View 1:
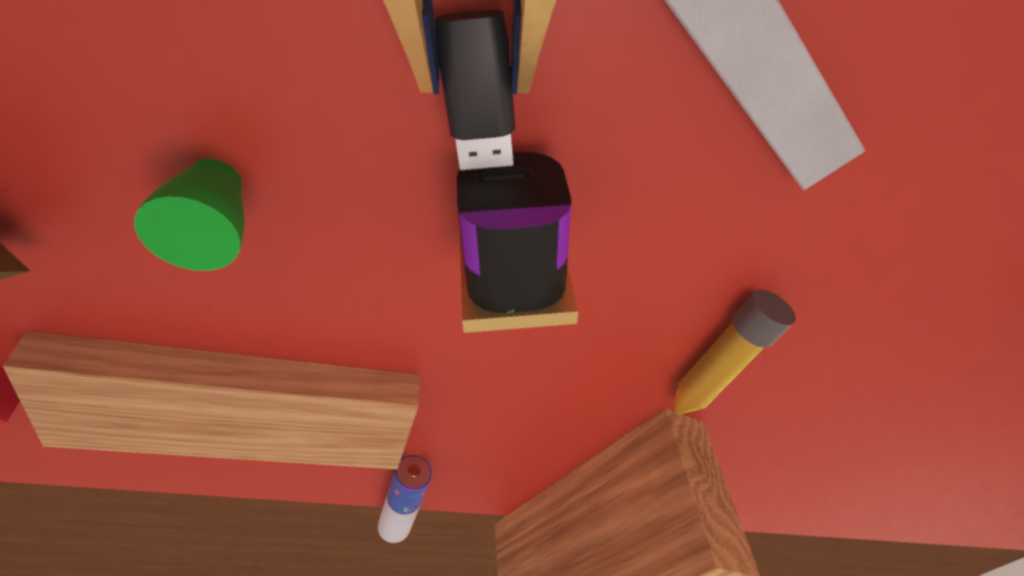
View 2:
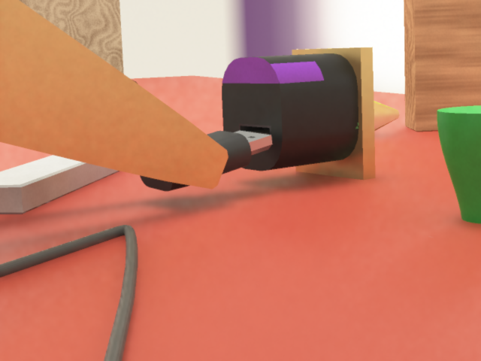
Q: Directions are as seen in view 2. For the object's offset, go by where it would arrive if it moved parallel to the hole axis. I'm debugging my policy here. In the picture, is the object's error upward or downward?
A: Downward

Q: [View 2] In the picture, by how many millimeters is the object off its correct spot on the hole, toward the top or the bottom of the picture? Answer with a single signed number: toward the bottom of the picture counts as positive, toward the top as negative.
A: +1.5 mm

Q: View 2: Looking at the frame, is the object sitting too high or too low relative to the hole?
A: Too low

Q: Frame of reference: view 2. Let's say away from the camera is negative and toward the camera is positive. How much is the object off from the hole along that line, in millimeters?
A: +4.3 mm

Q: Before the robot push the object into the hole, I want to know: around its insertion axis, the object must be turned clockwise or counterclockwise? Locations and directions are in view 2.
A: Counterclockwise

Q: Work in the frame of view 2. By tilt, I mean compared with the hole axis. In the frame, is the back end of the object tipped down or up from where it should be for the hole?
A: down

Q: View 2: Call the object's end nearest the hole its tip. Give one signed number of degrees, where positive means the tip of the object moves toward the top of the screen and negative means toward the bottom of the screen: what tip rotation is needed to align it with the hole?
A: -9
